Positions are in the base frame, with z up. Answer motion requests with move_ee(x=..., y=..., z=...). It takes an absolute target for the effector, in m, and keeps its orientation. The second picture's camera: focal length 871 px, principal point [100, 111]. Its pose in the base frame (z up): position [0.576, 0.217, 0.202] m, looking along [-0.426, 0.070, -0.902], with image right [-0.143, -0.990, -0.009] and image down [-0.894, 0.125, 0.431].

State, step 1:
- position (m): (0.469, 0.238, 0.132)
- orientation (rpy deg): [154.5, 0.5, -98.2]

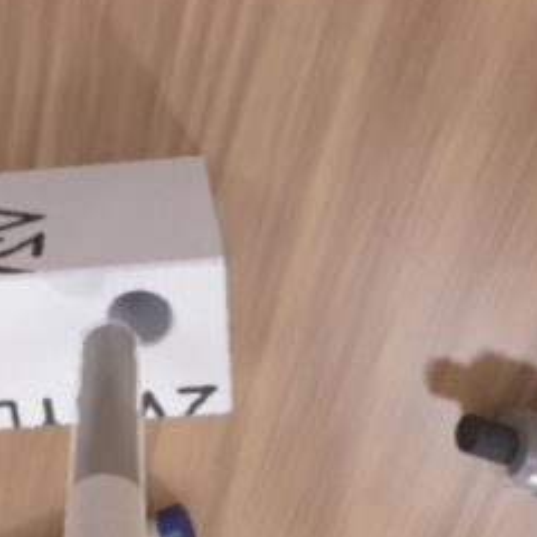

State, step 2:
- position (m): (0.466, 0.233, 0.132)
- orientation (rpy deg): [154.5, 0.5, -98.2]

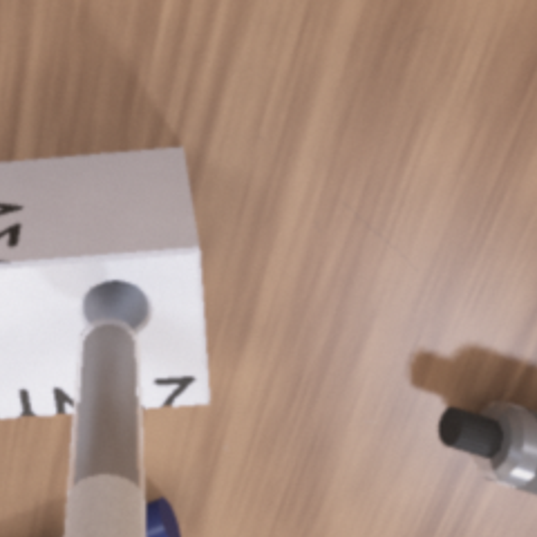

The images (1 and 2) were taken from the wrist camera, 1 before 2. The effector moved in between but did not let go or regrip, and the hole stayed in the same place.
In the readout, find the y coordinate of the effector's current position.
0.233 m
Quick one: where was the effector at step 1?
(0.469, 0.238, 0.132)
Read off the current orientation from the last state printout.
[154.5, 0.5, -98.2]
